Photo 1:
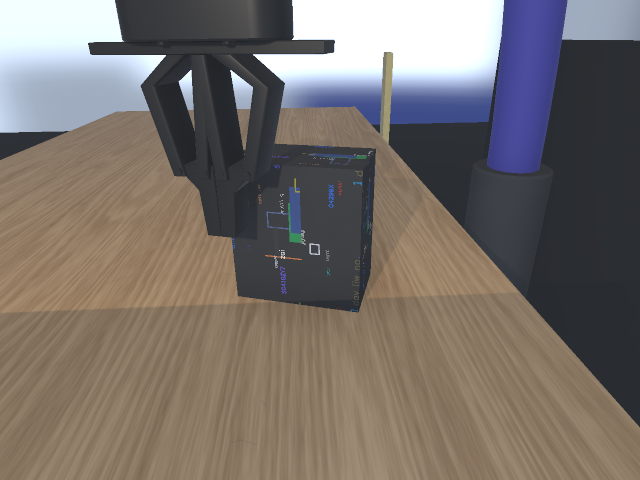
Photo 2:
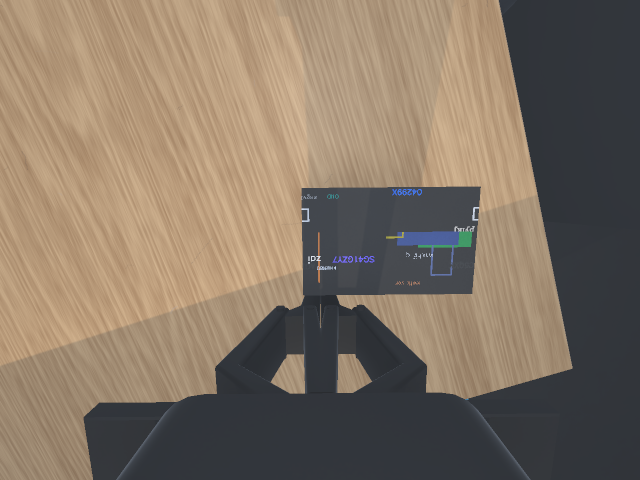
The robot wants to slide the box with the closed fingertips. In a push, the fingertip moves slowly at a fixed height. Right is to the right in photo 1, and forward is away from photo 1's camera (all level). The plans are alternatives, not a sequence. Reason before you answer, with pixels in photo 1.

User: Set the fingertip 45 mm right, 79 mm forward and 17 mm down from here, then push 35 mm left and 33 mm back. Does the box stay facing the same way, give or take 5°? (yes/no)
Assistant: Center of mass: [305, 224]
Path: [308, 208] to [258, 225]
Looking along the push, its line passes 31 mm right of the center of mass.
Pushing on the right turns it counterclockwise.
Answer: no

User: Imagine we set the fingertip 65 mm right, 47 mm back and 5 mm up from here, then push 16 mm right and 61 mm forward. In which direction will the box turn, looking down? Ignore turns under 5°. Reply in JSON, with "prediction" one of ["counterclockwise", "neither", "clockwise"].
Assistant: Center of mass: [305, 224]
Path: [341, 257] to [363, 212]
Looking along the push, its line passes 41 mm right of the center of mass.
Pushing on the right turns it counterclockwise.
Answer: {"prediction": "counterclockwise"}

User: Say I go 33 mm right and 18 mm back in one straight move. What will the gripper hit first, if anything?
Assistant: Path of the gripper's tip: [229, 229] to [281, 241]
Height above the table: 60 mm to 60 mm
Nothing is in the way.
Answer: Nothing
